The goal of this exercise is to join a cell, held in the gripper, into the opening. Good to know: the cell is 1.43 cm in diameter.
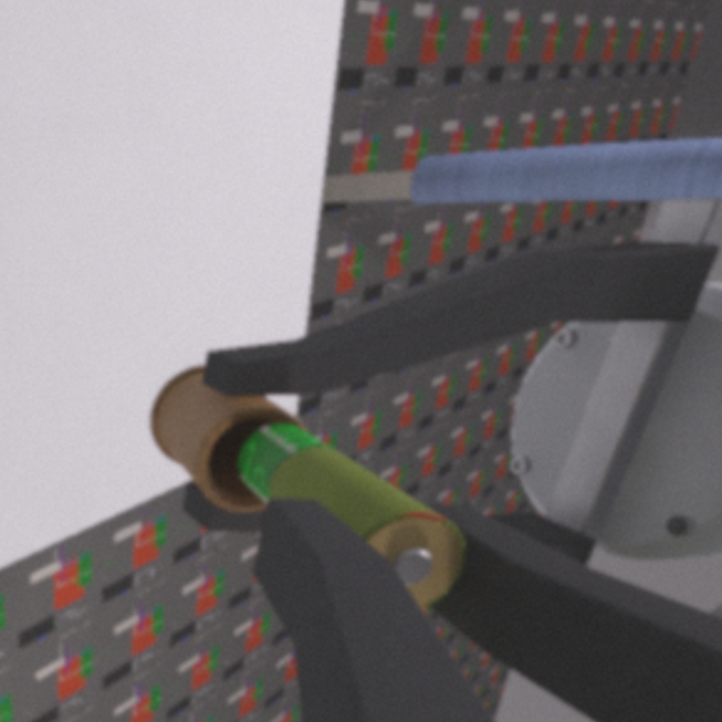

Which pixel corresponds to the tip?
(276, 458)
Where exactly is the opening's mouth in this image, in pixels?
(253, 460)
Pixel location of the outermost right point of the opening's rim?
(296, 460)
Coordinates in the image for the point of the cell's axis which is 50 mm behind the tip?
(408, 564)
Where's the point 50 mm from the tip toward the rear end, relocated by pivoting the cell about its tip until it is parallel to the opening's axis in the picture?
(426, 577)
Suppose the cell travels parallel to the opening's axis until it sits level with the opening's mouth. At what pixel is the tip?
(271, 455)
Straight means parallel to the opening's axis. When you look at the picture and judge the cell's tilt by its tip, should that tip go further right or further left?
The tip should go further left.
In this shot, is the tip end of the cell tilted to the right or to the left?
It's tilted to the right.
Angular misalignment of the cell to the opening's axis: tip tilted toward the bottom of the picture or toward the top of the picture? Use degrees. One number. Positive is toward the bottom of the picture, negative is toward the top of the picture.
+2
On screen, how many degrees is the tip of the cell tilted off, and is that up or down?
2°, down
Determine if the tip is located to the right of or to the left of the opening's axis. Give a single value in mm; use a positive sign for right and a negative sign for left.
+3.3
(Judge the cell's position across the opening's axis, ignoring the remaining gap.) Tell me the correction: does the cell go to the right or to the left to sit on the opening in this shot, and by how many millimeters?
To the left, 3.3 millimeters
